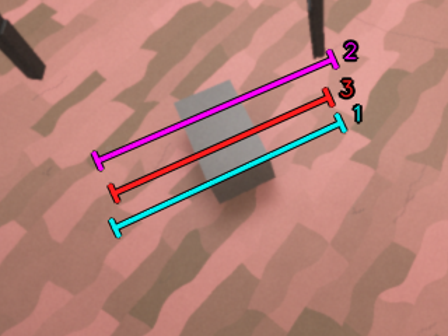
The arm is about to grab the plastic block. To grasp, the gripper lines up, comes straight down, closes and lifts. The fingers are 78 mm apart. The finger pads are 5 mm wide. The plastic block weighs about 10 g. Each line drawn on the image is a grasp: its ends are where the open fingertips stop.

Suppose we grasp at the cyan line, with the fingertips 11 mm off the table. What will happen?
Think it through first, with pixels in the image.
Open fingertips: (114, 228) and (340, 122)
Way in: clear.
The fingers overlap it by 5 mm from their tips.
Width at the pads: 20 mm
Once gripped, the pads press on it head-on.
Weight: about 10 g
Center of mass: (224, 140), 14 mm horizontally from the middle of where it's gripped
The pads can hold that.
Answer: It's held firmly, and lifts cleanly.
